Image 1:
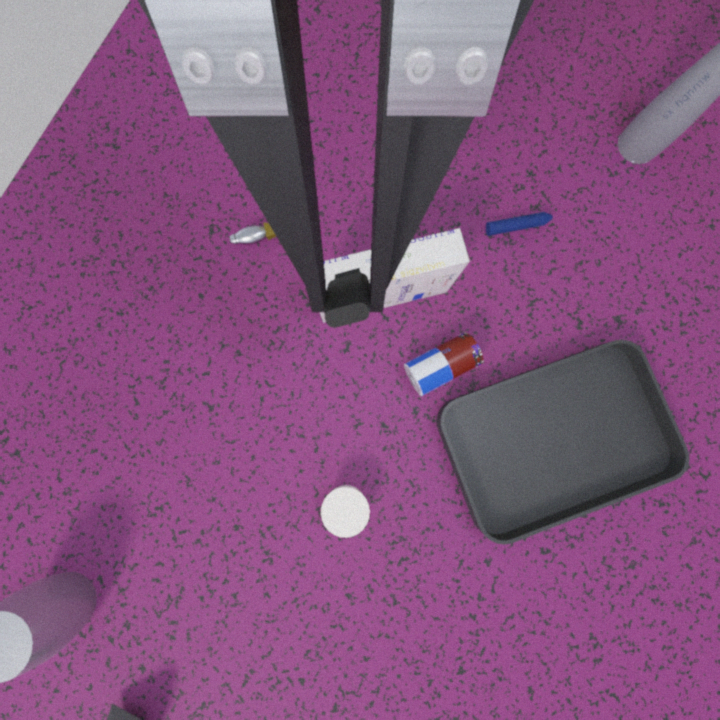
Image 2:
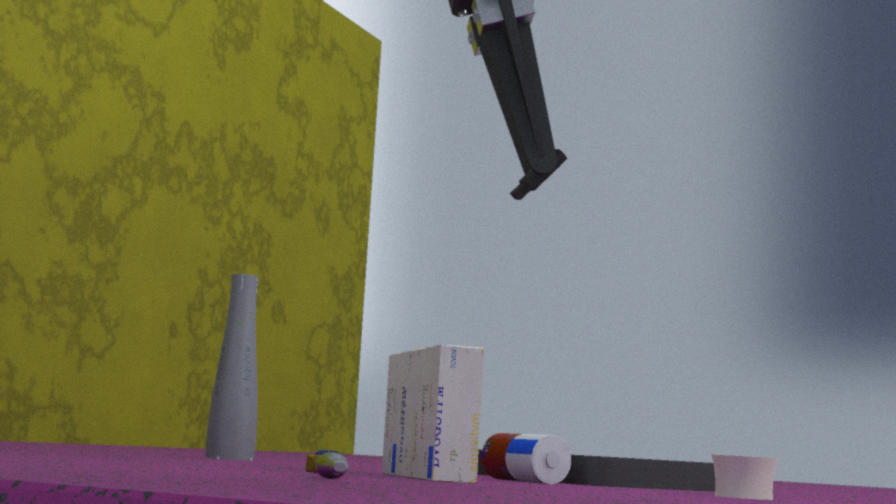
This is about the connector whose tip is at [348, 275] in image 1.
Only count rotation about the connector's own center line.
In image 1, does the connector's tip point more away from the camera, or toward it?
Away
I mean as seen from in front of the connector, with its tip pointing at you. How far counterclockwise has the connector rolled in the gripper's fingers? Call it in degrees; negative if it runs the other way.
-16
